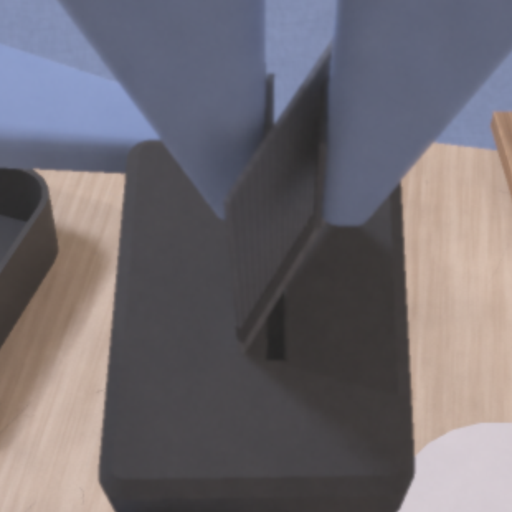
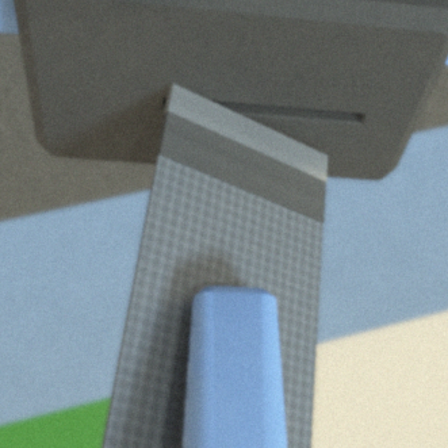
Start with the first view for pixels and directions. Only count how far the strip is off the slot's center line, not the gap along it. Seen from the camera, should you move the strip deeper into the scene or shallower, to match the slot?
Deeper
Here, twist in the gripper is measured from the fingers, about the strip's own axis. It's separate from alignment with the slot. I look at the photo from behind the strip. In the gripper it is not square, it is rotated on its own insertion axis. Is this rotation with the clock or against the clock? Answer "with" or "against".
with
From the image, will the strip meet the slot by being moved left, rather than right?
Yes
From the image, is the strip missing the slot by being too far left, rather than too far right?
No
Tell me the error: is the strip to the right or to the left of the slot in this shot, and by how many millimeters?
To the right, 1.7 millimeters
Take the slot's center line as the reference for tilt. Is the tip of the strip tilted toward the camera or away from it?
away
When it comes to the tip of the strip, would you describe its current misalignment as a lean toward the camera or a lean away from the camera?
Away
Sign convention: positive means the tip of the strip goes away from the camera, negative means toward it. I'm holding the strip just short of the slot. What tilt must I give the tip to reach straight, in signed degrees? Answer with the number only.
-3
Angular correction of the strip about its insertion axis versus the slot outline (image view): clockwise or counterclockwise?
counterclockwise
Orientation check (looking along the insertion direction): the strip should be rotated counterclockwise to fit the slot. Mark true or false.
True
